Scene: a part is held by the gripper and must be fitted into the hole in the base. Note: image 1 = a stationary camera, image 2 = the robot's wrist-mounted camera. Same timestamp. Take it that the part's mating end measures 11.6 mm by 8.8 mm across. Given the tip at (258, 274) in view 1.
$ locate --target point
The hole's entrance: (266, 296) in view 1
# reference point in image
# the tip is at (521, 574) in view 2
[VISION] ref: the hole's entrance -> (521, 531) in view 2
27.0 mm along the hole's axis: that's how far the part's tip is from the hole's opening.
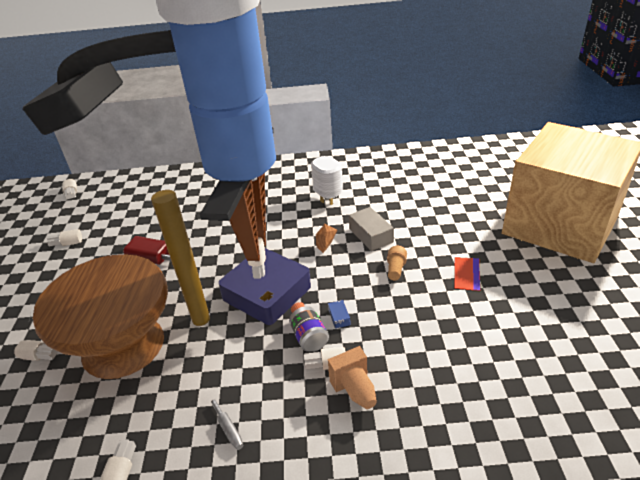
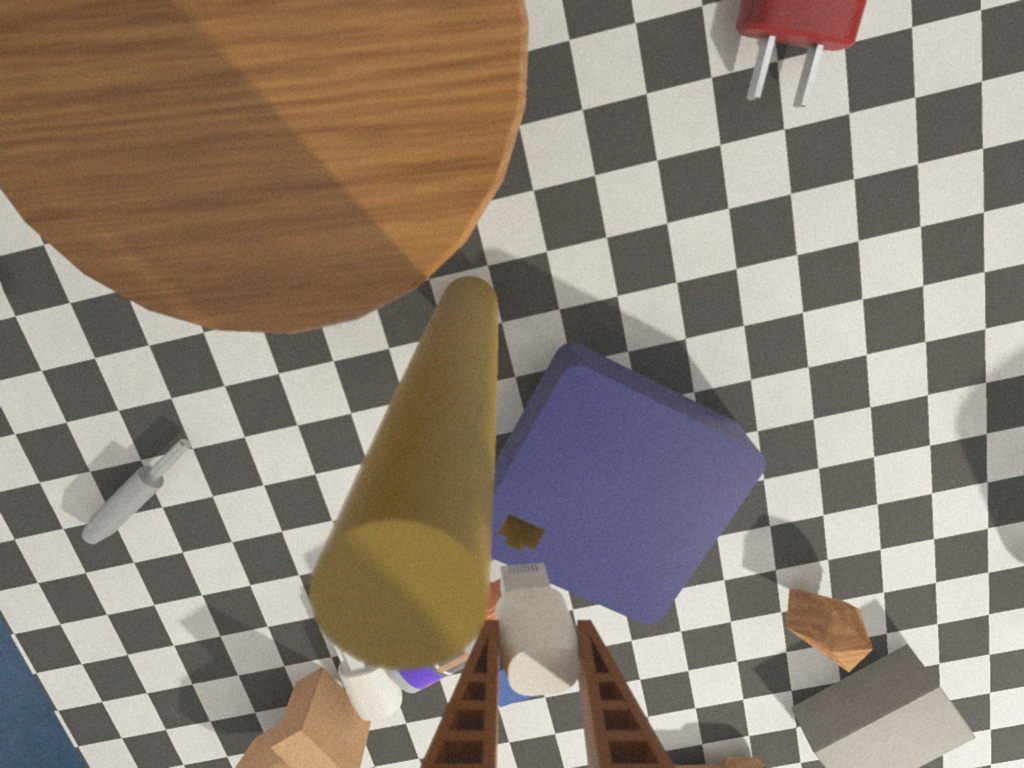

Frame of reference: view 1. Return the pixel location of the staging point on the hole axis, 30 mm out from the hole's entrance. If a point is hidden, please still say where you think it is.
(261, 272)
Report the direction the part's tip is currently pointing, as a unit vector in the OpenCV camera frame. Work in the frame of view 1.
[0.04, 0.84, 0.54]
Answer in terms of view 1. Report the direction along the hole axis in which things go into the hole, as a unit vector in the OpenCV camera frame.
[0.07, 0.77, 0.63]
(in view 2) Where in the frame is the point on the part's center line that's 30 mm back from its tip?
(540, 653)
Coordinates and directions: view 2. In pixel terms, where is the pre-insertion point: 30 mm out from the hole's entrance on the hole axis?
(523, 592)
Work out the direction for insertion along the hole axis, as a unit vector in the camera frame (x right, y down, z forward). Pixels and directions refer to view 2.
[0.00, -0.33, 0.94]
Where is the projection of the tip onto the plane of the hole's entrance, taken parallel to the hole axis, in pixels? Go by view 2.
(520, 521)
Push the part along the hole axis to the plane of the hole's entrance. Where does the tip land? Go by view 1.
(262, 296)
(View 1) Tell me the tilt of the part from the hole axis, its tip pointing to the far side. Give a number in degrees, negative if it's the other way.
-6
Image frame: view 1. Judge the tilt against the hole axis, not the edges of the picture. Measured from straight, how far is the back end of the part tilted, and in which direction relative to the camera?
6°, away from the camera
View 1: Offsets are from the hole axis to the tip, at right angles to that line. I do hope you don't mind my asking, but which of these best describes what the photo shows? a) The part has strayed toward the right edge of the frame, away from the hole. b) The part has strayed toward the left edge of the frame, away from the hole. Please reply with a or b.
b
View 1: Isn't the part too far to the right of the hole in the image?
No
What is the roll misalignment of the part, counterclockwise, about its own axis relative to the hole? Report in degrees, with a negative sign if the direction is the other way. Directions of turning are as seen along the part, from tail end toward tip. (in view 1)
27
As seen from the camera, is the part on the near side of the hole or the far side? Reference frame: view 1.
far
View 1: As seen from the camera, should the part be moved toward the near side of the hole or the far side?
near
